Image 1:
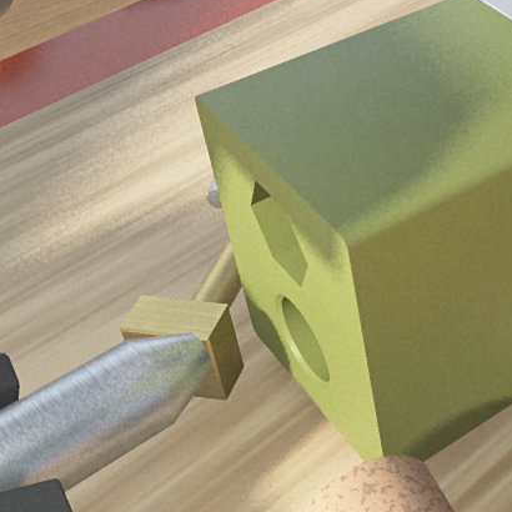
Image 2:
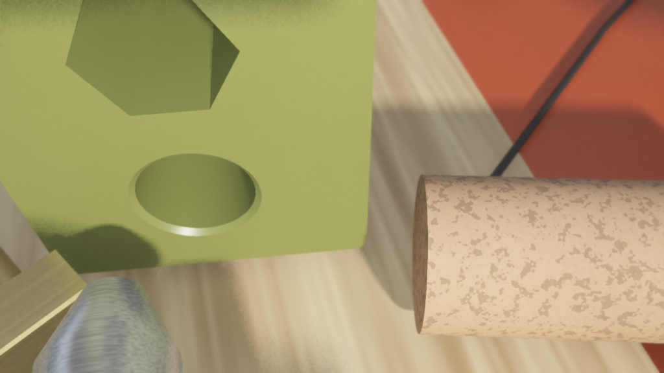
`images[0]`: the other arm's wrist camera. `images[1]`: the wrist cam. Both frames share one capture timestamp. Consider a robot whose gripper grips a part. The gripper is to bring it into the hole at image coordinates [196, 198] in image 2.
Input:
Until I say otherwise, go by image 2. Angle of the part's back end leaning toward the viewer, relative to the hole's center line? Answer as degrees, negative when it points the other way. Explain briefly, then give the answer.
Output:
If it were straight, the part would be seen about 60° from end-on
It's seen about 58° from end-on
Its back end leans 60 - 58 = 2° toward the viewer, so its leading end points away from the viewer
So: +2
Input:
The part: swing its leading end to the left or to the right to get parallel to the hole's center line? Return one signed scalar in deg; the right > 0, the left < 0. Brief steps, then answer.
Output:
Leading end at (113, 293)
10 mm back along its center line: (110, 354)
If it were straight, that would be at (104, 355)
The difference has a component of 6.3 px to the right
At about 7.46 px/mm, that's 6.3 / 7.46 = 0.8 mm
Its back end leans asin(0.8 / 10) = 5° that way, so its leading end points to the left
So: +5
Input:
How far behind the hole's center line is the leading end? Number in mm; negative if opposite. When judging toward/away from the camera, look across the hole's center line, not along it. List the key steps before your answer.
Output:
Image 2: leading end at (113, 293), hole at (196, 198)
Image 1: leading end at (200, 351), hole at (301, 341)
Let g be the gap along the axis, d the offset away from image 2's camera, and s the offset to the right in image 2
s ≈ -11.2 mm
In image 2 it looks 15.1 mm out along the axis: 0.78 g + 0.63 d + 0.04 s = 15.1
In image 1 it looks 18.5 mm out along the axis: 0.97 g + 0.22 d - 0.11 s = 18.5
Solving: g = 17.0 mm, d = 3.7 mm
So: +3.7
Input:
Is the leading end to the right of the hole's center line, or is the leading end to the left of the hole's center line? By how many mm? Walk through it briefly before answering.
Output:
Leading end at (113, 293), hole at (196, 198)
Gap along the axis ≈ 17.0 mm
Pushed straight in, it lands at (126, 206)
Its miss has a component of 68.2 px to the left
Scale that way ≈ 6.11 px/mm
Offset = 68.2 / 6.11 = 11.2 mm
So: 11.2 mm left
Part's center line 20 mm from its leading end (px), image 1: (109, 405)
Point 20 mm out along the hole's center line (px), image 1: (212, 390)
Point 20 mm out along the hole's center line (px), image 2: (190, 302)
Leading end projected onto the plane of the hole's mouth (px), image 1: (275, 312)
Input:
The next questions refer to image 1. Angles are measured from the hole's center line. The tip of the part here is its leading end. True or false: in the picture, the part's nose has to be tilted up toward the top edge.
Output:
False
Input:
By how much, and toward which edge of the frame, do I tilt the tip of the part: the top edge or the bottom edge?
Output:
4° toward the bottom edge
